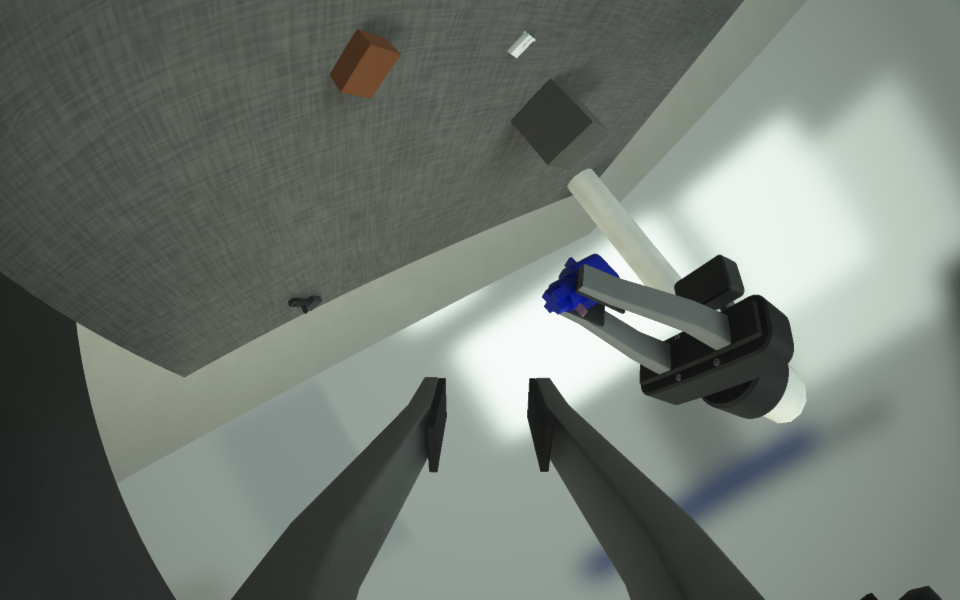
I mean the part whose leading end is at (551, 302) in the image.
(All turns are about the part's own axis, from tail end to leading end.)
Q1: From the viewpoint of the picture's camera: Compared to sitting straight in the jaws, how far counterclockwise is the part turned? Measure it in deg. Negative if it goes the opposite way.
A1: 12

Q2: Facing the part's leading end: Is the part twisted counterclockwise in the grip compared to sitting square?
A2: Yes

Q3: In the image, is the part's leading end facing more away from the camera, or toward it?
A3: Toward
